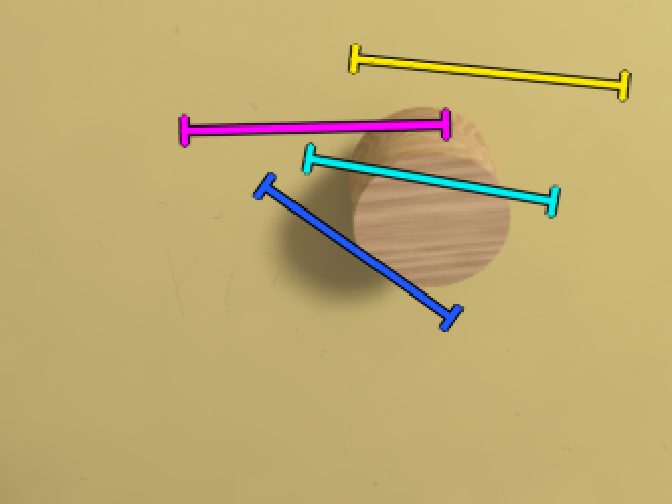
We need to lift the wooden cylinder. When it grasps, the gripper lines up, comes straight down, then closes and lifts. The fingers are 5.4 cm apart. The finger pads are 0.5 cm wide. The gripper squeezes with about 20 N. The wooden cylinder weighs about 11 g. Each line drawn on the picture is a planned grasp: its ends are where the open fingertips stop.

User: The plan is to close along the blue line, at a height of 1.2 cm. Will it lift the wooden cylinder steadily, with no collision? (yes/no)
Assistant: no
